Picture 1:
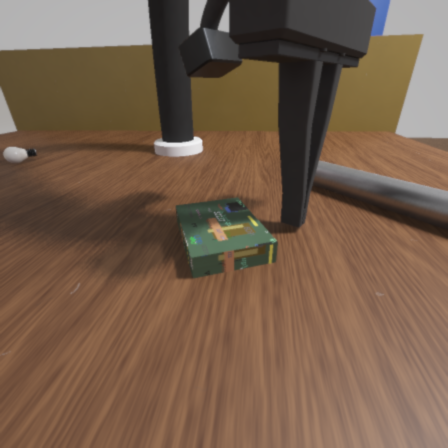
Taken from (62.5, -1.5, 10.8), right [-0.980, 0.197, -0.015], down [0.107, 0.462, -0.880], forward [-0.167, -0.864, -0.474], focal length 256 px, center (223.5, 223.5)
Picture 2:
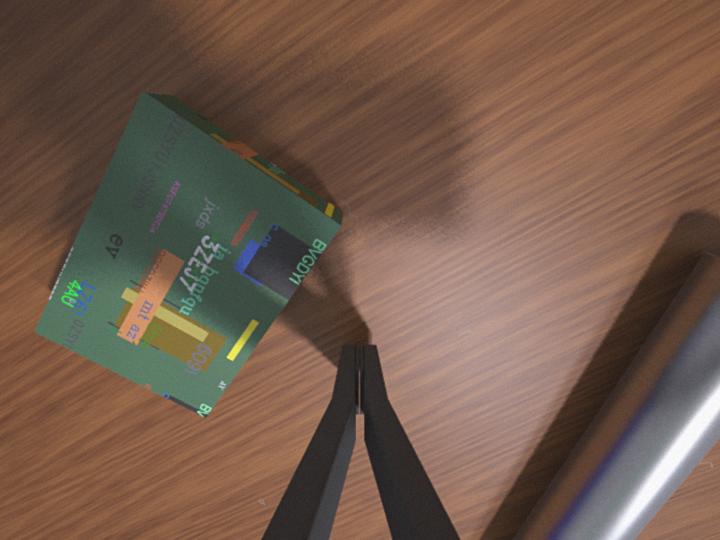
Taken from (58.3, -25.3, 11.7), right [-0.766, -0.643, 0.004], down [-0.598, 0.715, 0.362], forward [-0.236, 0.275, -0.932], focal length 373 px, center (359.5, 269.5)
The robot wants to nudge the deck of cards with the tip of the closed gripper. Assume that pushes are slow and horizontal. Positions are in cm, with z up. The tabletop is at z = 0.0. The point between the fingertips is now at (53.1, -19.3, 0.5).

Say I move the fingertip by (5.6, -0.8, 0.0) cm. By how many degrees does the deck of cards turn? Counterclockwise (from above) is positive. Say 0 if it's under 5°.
26
